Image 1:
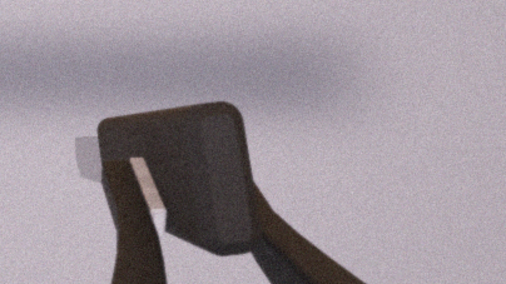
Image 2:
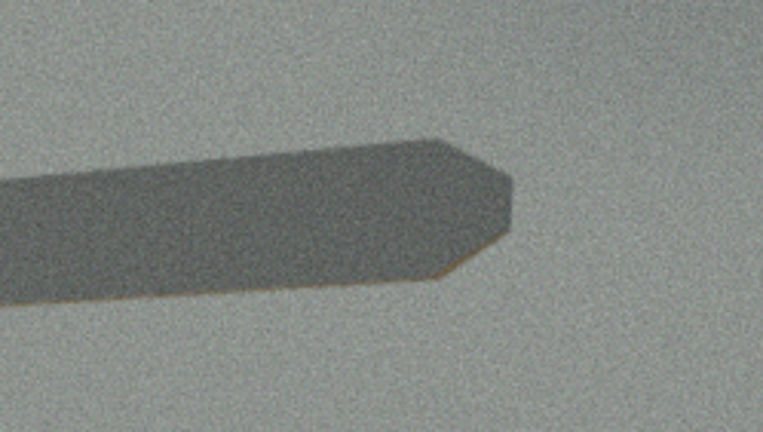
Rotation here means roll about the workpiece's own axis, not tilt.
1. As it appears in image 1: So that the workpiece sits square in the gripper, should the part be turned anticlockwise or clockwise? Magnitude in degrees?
Clockwise, 6°
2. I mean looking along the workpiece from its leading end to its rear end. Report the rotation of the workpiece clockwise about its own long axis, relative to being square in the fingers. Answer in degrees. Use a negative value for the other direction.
6
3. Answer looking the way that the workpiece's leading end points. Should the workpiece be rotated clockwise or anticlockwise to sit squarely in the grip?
Clockwise
